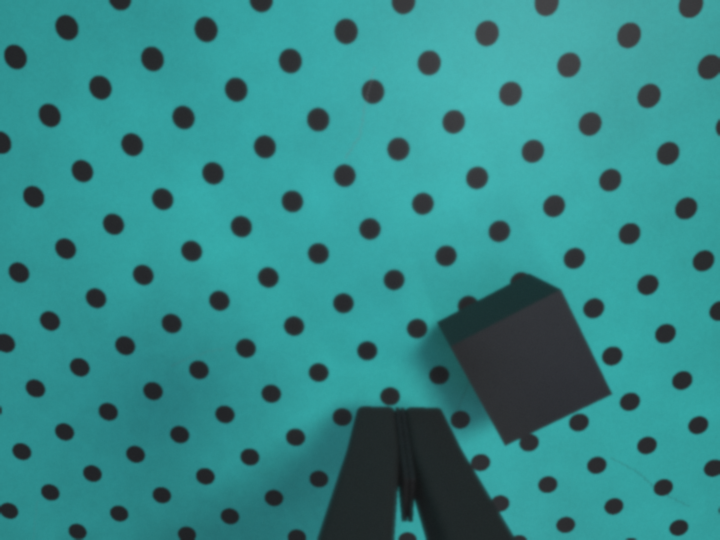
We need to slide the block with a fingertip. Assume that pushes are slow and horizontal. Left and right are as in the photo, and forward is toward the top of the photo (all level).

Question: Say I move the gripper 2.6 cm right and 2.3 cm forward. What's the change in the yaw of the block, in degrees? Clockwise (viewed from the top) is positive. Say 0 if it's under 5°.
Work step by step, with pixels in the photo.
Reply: The push goes from (399, 425) to (503, 342).
In the photo, it goes mostly right.
The center of mass is at (517, 355). Projected to the push's height, it's at (525, 363).
The push's line passes above the center of mass.
Pushing right, above the center of mass, turns it clockwise.
Answer: 30

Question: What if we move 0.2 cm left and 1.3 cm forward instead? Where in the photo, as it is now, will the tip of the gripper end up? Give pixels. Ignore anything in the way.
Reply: (391, 379)
